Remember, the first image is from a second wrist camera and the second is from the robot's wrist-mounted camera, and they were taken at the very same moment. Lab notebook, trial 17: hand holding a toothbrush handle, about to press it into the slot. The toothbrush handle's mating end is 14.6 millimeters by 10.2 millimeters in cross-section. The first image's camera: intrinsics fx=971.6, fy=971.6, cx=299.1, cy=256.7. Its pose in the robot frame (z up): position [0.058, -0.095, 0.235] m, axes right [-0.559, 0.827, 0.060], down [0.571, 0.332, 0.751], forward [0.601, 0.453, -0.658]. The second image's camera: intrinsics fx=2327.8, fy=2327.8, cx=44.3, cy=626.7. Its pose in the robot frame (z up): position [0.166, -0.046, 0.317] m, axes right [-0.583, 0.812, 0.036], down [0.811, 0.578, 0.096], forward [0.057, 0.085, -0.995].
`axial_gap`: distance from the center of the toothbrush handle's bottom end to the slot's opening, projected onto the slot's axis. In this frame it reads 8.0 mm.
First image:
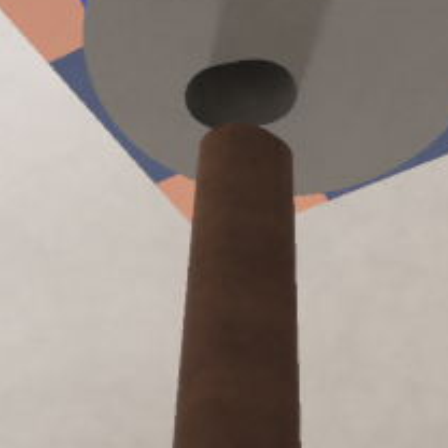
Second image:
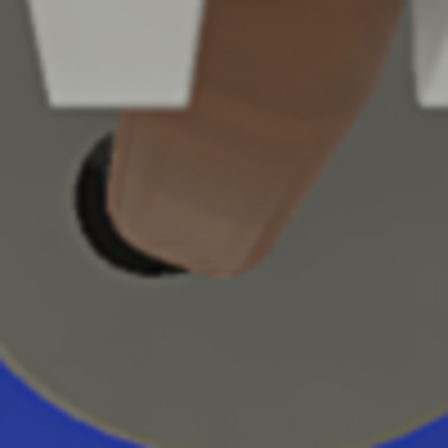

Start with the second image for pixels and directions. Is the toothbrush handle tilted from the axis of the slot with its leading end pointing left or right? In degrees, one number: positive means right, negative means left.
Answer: 2
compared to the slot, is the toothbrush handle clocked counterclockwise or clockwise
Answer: clockwise
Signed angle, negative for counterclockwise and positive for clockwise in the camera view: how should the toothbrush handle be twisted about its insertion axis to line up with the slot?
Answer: -31°
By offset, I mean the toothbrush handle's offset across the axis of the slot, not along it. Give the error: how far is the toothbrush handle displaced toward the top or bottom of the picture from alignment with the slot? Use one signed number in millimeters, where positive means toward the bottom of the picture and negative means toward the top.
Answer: +2.2 mm
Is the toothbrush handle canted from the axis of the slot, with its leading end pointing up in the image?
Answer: no
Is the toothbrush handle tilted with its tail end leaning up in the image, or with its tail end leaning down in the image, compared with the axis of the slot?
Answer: up
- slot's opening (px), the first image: [241, 96]
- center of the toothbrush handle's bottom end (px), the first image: [246, 140]
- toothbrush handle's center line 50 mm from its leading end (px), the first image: [238, 399]
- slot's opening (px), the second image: [176, 194]
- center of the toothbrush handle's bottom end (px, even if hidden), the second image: [191, 213]
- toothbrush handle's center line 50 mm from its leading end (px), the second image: [243, 77]
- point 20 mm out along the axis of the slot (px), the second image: [200, 172]
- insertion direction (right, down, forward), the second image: [-0.04, -0.10, 0.99]
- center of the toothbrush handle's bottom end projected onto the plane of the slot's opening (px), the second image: [182, 220]
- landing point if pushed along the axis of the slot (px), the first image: [245, 106]
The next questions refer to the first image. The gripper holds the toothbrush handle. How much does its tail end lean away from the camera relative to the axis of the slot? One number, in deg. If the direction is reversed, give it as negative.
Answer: -5
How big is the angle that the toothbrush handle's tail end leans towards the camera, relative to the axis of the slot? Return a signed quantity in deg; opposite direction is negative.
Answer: 5
